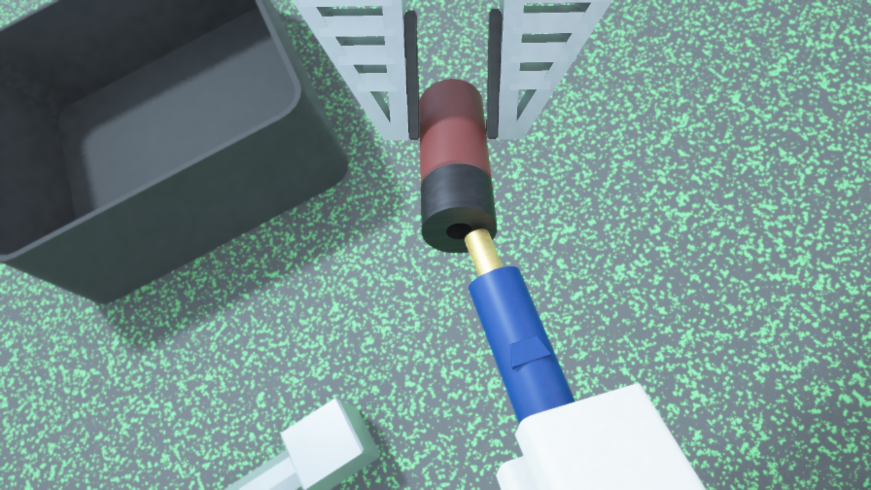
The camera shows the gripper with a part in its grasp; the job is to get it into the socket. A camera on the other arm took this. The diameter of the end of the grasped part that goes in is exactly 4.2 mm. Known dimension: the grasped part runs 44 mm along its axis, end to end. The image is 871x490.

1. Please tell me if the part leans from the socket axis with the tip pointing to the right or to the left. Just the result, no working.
Left
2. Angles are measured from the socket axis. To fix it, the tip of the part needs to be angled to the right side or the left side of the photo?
It needs to be angled to the right side.
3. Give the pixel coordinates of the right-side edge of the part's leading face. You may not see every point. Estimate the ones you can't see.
(488, 231)
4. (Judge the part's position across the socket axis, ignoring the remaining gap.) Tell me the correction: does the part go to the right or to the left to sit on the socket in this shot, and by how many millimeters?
To the left, 3 millimeters
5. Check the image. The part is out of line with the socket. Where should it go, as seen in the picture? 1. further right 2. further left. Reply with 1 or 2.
2
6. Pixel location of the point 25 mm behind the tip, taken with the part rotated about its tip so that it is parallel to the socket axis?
(488, 377)
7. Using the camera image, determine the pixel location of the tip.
(476, 235)
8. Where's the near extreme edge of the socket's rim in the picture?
(458, 223)
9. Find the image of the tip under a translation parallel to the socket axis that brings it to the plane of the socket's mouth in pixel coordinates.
(475, 231)
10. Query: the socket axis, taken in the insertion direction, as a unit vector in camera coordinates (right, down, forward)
[-0.03, -0.80, 0.59]
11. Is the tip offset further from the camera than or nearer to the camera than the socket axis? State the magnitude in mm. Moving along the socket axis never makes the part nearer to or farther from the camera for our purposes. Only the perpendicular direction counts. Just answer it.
Further, 1 mm
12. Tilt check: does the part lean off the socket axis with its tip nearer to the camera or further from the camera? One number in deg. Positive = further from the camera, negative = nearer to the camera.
-11.2
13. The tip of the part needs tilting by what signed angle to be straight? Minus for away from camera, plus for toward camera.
-11.2°
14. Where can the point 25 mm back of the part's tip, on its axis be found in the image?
(533, 378)
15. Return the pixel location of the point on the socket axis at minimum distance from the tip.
(459, 234)
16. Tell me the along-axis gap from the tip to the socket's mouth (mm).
1 mm
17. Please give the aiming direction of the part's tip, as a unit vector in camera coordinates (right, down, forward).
[-0.31, -0.85, 0.43]
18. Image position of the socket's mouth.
(459, 231)
